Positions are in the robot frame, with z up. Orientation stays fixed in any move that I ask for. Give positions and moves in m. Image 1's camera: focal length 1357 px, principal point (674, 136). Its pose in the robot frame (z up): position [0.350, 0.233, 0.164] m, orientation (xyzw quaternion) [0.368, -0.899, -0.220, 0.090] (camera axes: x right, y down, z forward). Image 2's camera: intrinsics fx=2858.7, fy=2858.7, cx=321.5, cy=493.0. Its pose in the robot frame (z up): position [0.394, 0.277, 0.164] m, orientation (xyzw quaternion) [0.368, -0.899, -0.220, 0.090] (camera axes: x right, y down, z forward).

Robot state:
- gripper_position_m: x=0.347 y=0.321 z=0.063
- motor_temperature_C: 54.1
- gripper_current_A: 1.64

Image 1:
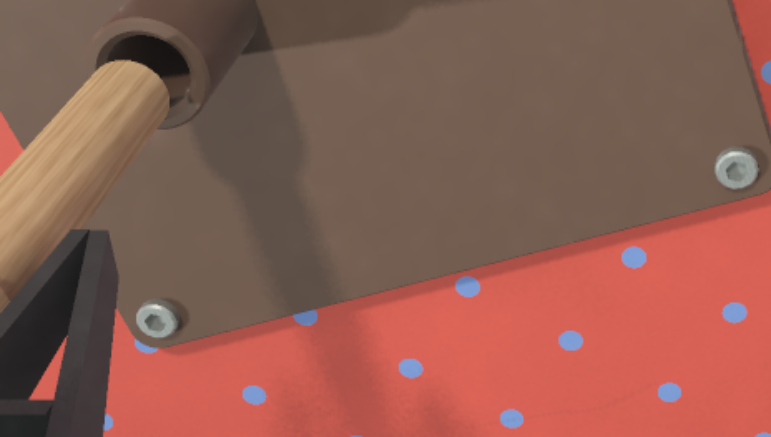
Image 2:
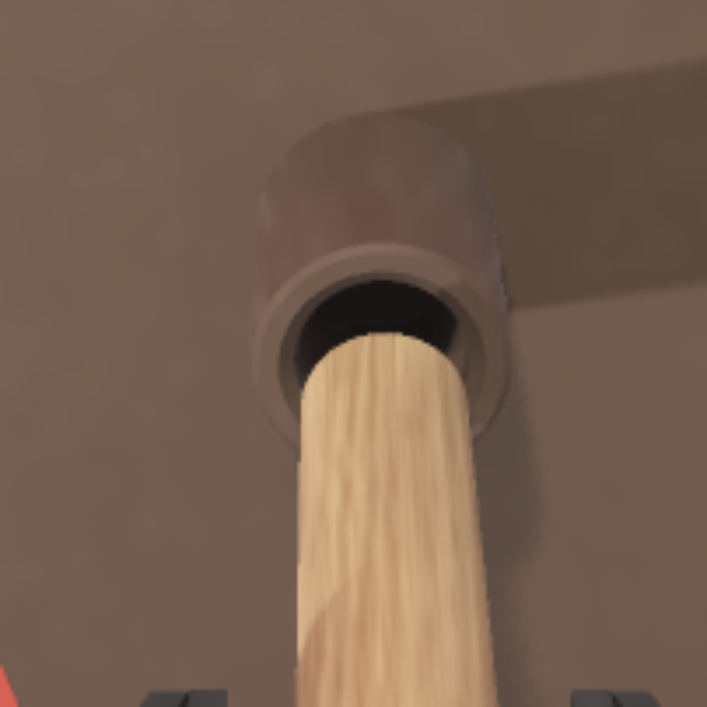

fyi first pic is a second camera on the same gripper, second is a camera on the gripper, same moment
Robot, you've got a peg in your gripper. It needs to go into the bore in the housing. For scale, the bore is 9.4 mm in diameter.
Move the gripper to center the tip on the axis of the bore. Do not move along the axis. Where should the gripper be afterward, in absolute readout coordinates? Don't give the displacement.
x=0.347 y=0.321 z=0.063
